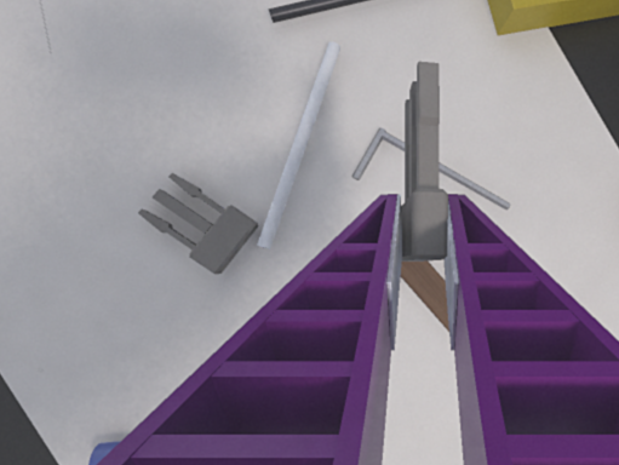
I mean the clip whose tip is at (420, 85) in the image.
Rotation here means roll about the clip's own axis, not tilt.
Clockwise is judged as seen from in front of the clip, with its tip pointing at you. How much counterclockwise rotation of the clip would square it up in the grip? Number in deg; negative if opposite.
-10
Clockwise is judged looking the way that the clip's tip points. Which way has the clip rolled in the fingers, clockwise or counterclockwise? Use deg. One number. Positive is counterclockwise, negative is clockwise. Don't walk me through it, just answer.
-10
